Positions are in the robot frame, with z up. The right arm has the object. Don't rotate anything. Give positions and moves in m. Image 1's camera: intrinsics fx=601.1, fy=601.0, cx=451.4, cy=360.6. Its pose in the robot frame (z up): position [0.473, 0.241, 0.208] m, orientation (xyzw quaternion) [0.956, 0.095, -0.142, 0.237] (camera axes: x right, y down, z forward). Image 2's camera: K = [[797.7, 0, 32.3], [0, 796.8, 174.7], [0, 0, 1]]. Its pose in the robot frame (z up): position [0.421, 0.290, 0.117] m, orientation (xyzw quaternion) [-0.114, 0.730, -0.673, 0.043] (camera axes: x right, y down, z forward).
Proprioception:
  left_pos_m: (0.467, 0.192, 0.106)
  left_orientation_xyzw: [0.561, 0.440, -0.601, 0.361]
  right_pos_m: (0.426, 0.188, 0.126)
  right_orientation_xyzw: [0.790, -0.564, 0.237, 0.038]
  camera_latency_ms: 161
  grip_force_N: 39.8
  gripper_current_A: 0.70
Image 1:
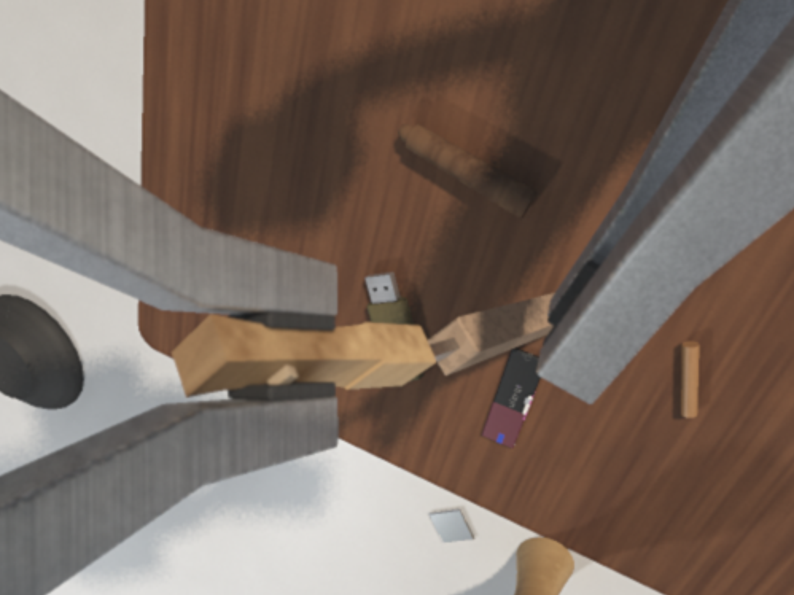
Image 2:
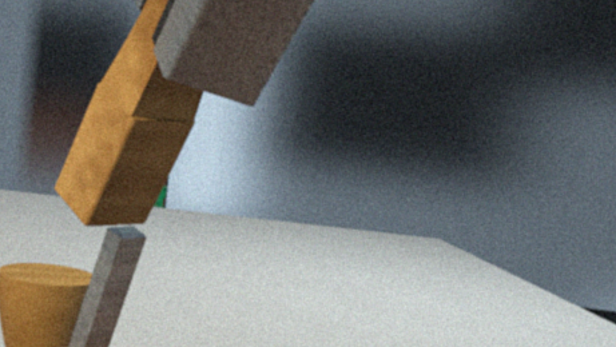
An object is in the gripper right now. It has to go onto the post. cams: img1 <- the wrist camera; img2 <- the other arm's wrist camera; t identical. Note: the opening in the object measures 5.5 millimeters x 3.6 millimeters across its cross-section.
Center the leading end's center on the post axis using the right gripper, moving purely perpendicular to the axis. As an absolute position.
(0.421, 0.184, 0.126)
